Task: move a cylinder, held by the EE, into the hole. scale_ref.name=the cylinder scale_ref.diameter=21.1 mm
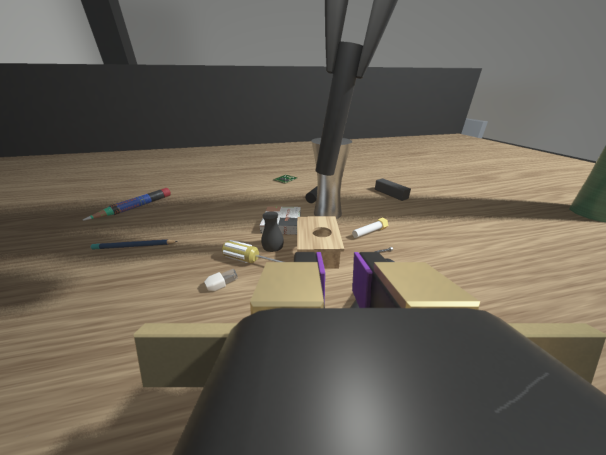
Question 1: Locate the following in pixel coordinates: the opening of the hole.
(321, 232)
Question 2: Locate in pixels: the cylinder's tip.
(324, 171)
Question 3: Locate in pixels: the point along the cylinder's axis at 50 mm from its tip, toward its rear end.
(334, 122)
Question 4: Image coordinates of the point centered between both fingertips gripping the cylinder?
(344, 75)
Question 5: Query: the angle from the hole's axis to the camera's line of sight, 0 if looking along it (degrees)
58.0°
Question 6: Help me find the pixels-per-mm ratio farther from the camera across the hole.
0.4
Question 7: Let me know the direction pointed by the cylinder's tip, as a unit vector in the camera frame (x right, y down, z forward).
[-0.15, 0.83, 0.54]
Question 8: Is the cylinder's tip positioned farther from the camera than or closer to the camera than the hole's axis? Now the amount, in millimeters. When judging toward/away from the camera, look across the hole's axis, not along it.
Unclear from this view: somewhere between 7.0 mm closer and 3.0 mm farther. A closer look or another angle would help.
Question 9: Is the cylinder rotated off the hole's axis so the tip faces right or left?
Left
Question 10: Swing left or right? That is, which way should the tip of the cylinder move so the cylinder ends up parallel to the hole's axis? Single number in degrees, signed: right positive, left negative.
9.0
